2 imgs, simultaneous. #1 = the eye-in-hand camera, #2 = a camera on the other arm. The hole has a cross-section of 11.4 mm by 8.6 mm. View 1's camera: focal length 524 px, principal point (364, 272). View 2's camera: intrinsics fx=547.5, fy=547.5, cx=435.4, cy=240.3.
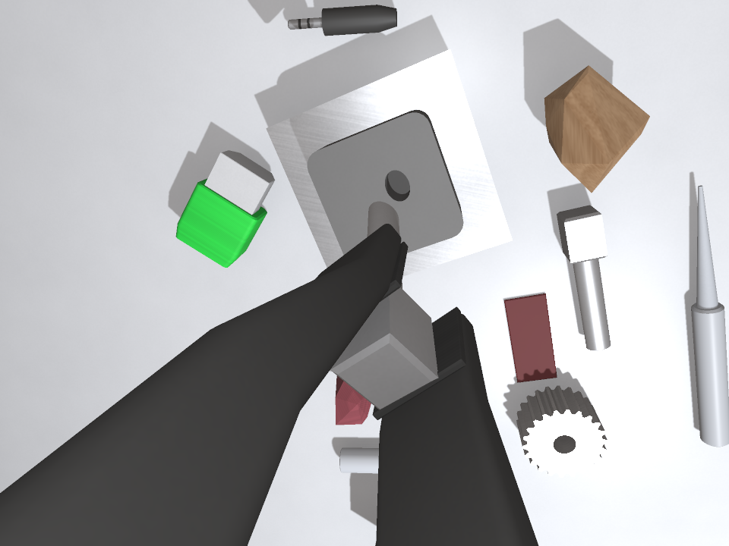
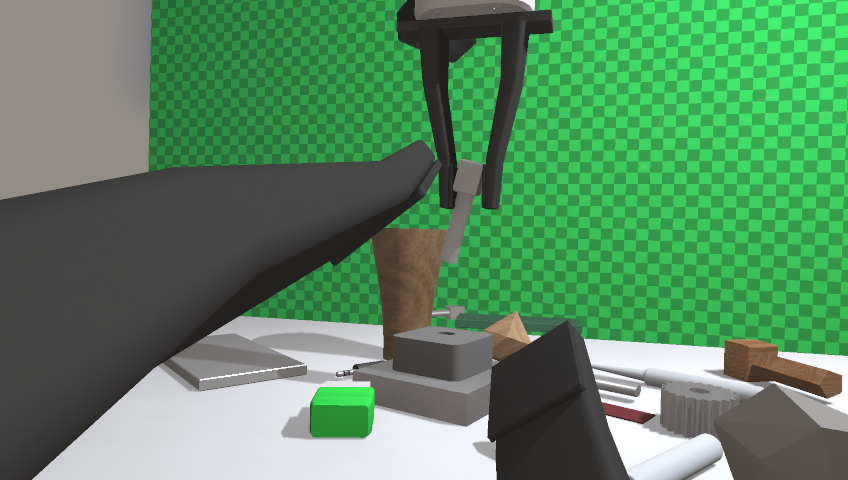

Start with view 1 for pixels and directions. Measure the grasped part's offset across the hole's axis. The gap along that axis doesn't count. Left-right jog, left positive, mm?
-1 mm

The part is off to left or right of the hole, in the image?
Left

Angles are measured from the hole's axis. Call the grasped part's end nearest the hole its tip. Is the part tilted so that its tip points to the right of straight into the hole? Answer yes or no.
no

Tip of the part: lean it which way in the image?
Right

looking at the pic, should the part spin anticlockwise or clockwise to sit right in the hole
clockwise

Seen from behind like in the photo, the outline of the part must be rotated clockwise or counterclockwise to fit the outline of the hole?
clockwise

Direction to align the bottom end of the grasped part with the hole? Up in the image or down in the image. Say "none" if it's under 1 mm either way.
none

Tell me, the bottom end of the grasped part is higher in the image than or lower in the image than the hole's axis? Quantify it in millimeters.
0 mm

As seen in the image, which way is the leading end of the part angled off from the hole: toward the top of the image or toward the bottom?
top

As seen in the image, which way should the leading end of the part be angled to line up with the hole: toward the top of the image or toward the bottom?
bottom
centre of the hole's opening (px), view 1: (397, 185)
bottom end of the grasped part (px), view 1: (383, 215)
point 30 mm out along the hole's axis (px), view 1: (390, 204)
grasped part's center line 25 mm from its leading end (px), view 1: (383, 265)
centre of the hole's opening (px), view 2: (446, 333)
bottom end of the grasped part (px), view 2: (447, 261)
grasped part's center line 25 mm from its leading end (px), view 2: (458, 221)
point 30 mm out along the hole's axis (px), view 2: (447, 283)
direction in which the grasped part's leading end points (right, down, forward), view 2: [-0.25, 0.95, 0.16]
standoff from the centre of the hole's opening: 43 mm
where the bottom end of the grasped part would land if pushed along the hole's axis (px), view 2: (445, 333)
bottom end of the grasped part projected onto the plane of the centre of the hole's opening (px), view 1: (395, 186)

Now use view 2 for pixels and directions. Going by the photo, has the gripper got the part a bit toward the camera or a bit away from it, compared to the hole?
A bit toward the camera, 1 mm.

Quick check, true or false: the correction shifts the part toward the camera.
False
